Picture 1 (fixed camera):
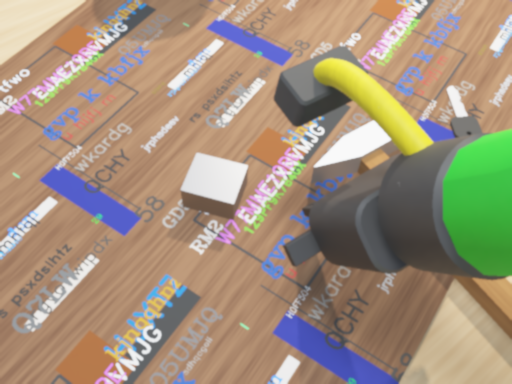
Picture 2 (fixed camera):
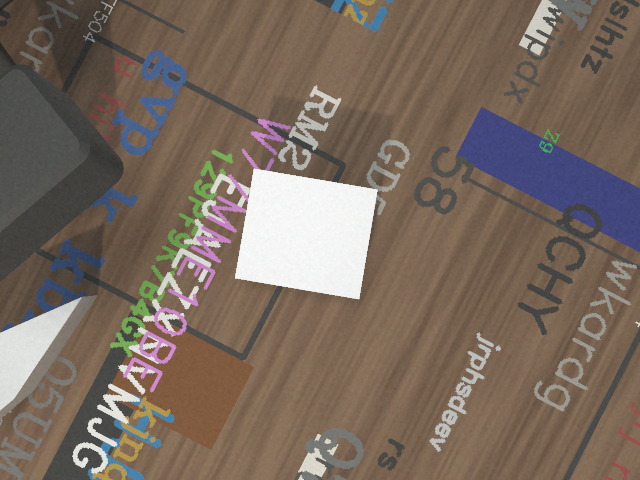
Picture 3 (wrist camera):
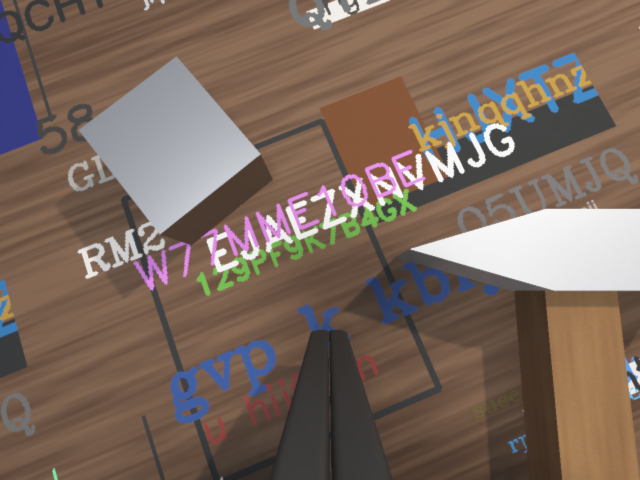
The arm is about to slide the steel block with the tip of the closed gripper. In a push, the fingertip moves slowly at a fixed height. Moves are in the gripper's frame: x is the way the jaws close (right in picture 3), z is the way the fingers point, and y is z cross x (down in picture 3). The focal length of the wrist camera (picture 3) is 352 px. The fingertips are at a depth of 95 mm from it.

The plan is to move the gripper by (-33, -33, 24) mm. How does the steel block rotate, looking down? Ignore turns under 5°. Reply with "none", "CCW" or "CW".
none
